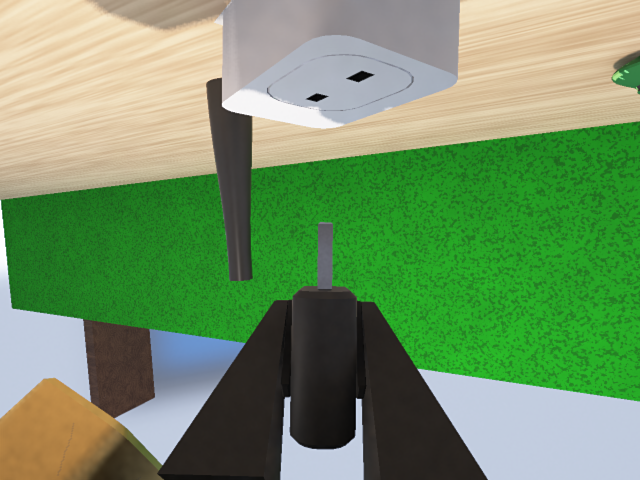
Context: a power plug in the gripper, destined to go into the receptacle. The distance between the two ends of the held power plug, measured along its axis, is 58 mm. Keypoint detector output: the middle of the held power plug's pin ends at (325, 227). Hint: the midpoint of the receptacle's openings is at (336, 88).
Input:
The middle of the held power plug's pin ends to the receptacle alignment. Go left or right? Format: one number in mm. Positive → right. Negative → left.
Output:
3
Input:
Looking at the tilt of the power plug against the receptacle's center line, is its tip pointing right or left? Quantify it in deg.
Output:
0°
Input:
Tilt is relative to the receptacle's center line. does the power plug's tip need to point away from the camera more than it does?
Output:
no
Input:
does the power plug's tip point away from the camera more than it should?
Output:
yes
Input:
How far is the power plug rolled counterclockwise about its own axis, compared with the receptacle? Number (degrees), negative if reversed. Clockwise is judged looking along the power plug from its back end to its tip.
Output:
35
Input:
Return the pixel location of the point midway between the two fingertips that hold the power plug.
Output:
(324, 306)
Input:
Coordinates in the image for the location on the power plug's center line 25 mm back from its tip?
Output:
(324, 309)
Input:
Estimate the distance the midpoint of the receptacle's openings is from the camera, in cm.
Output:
13.0 cm
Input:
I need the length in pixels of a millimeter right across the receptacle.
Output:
3.3
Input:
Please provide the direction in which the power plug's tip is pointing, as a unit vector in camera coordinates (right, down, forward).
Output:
[0.02, -1.00, 0.07]
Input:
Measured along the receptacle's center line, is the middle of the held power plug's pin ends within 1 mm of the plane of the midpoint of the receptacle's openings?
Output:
No
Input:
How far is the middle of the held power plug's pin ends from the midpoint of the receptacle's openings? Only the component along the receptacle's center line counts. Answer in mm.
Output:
43 mm
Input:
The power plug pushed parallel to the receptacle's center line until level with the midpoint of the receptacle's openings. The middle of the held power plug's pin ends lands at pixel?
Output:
(328, 87)
